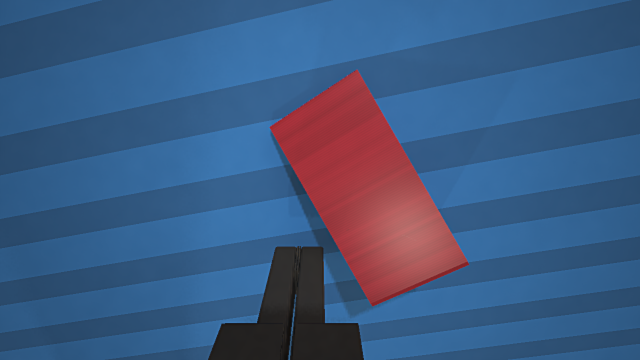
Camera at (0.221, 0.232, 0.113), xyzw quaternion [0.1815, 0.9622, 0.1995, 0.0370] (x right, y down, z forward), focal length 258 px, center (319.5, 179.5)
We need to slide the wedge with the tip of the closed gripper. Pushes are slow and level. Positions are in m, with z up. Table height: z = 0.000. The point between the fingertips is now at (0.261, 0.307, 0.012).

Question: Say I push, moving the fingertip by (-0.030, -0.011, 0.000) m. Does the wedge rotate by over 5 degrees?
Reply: No.

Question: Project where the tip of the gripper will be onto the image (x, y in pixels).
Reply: (350, 220)

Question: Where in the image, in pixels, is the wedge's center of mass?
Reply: (375, 206)

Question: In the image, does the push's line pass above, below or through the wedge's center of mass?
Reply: Through it

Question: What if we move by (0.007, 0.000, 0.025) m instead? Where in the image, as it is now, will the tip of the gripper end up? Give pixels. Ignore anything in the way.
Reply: (278, 303)

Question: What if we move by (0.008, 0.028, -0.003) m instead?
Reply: (307, 296)

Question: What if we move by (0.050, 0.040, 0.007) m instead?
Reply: (243, 346)
